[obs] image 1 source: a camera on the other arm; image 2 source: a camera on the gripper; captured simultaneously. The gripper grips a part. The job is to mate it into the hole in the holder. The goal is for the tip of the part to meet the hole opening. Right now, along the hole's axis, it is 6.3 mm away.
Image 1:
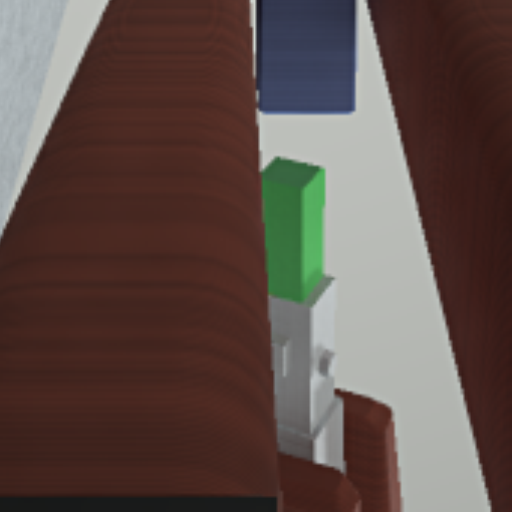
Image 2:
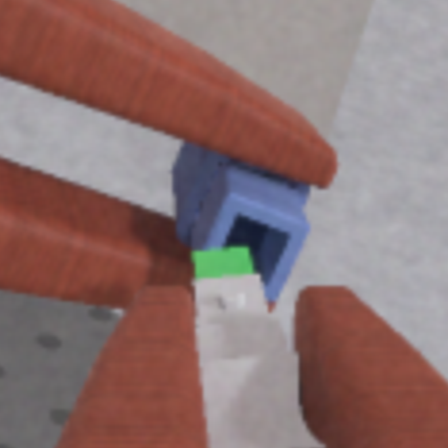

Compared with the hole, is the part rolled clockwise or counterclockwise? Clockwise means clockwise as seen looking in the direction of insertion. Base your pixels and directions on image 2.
Counterclockwise

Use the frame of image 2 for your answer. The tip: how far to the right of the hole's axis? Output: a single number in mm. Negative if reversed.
-3.4

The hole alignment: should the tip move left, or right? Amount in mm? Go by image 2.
Right, 3.4 mm
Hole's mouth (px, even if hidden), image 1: [303, 96]
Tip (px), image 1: [289, 172]
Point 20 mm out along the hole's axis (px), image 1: [301, 287]
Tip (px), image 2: [222, 273]
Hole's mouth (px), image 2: [252, 250]
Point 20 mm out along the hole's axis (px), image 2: [270, 322]
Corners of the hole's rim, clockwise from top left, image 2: [237, 212], [291, 234], [267, 286], [213, 265]
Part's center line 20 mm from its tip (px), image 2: [236, 353]
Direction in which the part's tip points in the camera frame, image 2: [0.01, -0.28, 0.96]
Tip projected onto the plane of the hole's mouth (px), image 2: [218, 252]
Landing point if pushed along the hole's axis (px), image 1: [289, 109]
